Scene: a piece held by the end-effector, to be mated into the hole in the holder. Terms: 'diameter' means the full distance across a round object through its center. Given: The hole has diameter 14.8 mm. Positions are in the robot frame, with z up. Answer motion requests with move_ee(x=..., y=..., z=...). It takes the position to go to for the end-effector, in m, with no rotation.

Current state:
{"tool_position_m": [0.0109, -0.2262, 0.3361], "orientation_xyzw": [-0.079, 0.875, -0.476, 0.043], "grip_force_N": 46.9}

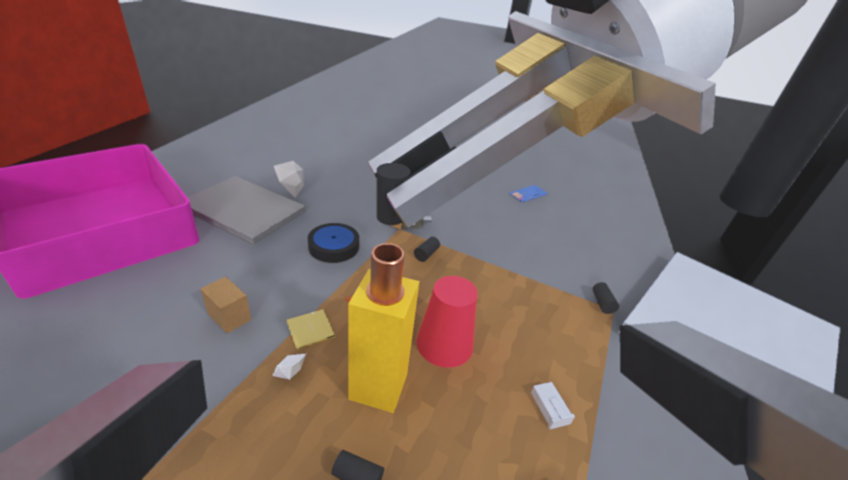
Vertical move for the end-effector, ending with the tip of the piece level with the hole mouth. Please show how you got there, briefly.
Now at [0.0109, -0.2262, 0.3361]
Move by [0.0000, 0.0000, -0.0222]
x: 0.0109 + 0.0000 = 0.0109
y: -0.2262 + 0.0000 = -0.2262
z: 0.3361 - 0.0222 = 0.3139
Answer: move_ee(x=0.0109, y=-0.2262, z=0.3139)
